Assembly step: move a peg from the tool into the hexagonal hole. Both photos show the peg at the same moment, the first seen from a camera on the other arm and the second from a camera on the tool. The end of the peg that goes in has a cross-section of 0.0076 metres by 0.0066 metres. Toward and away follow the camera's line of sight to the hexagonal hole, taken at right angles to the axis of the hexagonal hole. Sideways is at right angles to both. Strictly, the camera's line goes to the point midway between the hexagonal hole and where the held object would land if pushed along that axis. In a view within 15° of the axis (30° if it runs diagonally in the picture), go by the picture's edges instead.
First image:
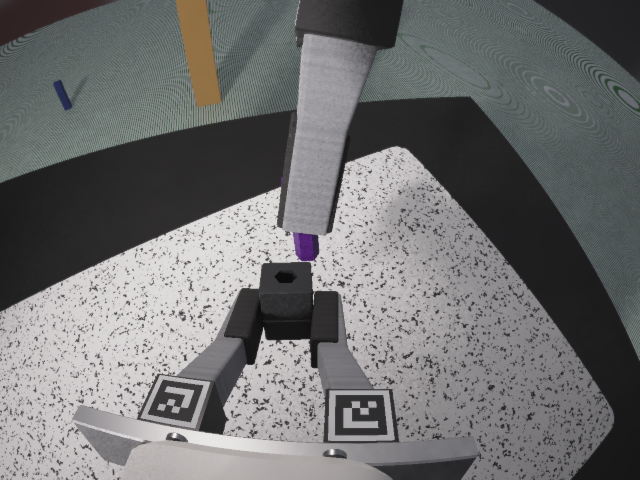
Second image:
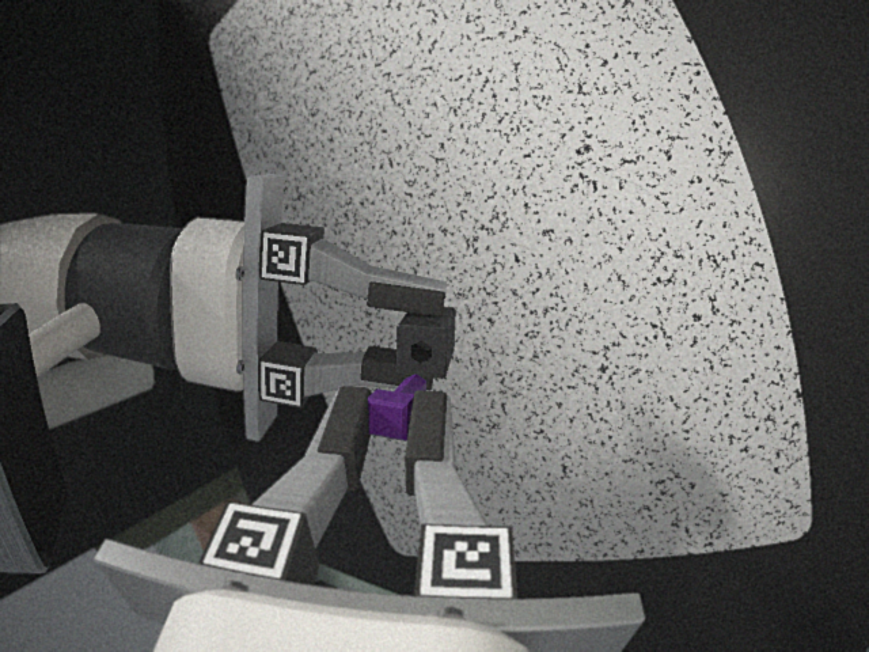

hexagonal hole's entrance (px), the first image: (285, 276)
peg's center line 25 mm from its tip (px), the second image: (387, 419)
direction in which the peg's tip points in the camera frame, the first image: [0.05, 0.76, 0.64]
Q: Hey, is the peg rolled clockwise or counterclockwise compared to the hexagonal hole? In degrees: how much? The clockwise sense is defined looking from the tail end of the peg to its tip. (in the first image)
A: 0 degrees
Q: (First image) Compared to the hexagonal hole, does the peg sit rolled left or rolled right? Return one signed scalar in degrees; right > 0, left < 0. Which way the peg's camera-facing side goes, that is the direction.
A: 0
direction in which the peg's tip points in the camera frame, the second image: [0.24, -0.23, 0.94]
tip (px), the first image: (307, 254)
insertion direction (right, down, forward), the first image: [-0.02, 0.83, 0.55]
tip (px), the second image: (416, 385)
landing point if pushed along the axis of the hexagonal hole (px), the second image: (421, 373)
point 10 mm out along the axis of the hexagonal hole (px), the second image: (415, 364)
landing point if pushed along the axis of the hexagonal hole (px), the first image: (308, 275)
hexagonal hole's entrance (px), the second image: (421, 352)
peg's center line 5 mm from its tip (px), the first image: (306, 242)
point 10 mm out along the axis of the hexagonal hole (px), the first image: (284, 252)
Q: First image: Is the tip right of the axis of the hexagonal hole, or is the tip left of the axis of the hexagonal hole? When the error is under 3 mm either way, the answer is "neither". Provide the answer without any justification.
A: right
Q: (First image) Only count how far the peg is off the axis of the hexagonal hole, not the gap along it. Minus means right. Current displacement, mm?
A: -7.4 mm
